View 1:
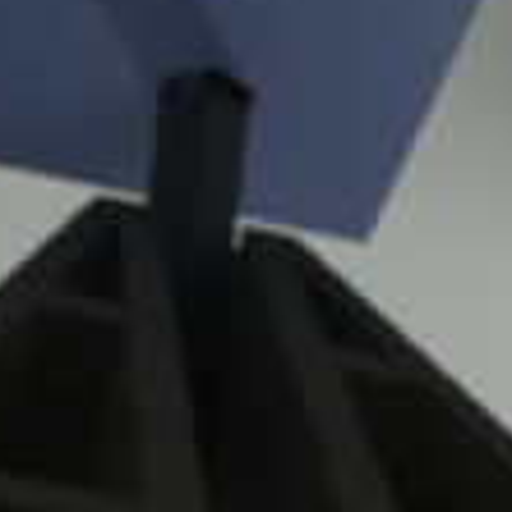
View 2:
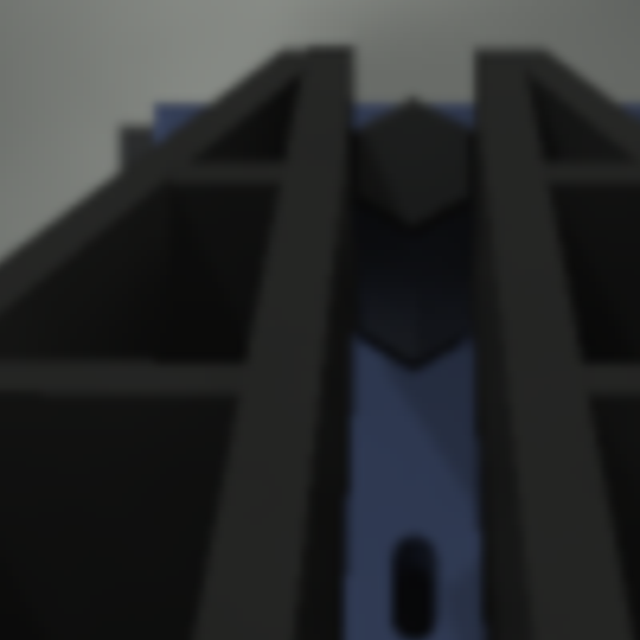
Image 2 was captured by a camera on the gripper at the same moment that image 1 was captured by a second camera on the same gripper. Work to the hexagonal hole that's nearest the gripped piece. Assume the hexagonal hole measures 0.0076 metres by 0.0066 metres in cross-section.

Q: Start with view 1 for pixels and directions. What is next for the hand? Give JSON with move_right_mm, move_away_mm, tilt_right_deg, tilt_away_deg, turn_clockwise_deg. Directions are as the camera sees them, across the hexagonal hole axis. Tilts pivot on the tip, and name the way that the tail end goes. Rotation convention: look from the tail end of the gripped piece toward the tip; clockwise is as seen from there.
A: {"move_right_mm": 0.1, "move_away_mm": 0.0, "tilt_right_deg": 0, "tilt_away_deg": 0, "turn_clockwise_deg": 0}
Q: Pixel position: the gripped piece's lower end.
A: [202, 114]
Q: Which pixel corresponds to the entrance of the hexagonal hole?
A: [205, 100]
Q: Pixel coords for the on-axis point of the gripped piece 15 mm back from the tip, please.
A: [182, 277]
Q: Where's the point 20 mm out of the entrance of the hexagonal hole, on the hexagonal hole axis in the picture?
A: [176, 320]
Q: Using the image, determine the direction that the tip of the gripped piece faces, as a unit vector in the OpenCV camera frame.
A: [0.10, -0.81, 0.57]
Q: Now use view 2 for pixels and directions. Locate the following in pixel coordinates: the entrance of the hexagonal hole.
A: [414, 309]
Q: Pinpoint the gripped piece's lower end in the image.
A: [415, 304]
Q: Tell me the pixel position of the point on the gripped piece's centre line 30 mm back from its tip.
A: [413, 178]
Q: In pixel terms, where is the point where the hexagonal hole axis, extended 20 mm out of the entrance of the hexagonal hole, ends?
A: [415, 231]
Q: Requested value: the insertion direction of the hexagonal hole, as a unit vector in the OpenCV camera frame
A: [0.01, 0.22, 0.97]
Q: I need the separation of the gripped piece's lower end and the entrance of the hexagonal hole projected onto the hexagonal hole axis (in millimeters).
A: 1.3 mm
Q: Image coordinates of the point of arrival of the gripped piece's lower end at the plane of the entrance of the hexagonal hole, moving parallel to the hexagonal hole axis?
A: [415, 308]
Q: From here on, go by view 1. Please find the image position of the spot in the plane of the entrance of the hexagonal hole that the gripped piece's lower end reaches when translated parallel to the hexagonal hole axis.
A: [204, 100]
